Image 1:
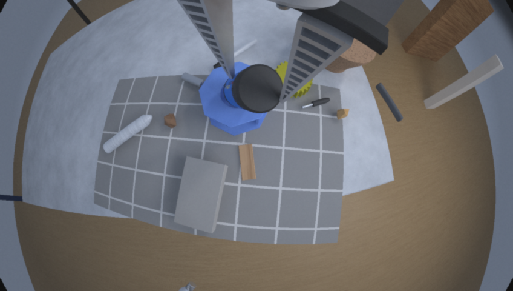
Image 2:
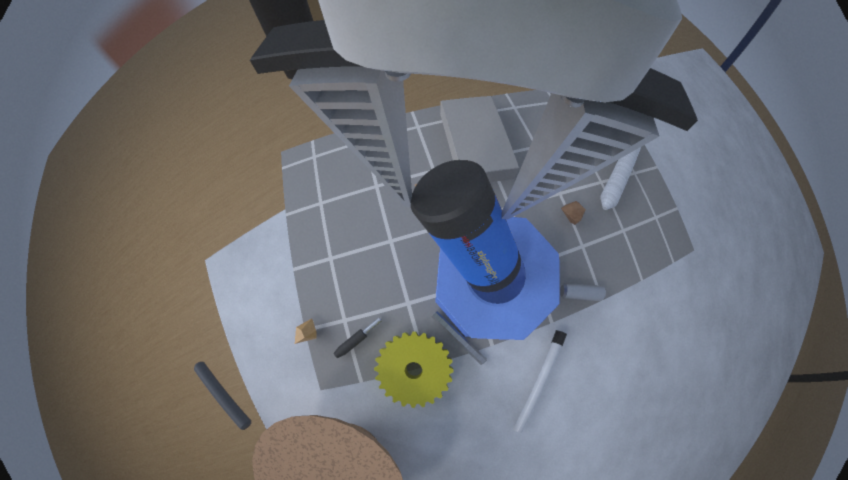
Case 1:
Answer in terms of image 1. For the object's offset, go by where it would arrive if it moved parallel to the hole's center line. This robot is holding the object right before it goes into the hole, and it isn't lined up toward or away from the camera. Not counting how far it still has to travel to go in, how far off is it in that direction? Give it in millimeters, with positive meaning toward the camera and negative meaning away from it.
+5.5 mm
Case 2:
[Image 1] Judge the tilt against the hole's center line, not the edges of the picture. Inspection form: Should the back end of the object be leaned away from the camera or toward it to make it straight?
The back end should be leaned 30° away from the camera.
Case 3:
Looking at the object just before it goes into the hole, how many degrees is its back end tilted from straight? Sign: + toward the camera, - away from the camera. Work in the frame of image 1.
+30°
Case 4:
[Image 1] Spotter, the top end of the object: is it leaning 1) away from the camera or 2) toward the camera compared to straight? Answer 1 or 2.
2
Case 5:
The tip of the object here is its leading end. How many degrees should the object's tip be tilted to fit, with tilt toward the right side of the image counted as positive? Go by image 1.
12°
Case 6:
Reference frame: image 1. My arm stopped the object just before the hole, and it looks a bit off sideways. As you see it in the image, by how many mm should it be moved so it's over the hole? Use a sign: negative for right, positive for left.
+4.0 mm
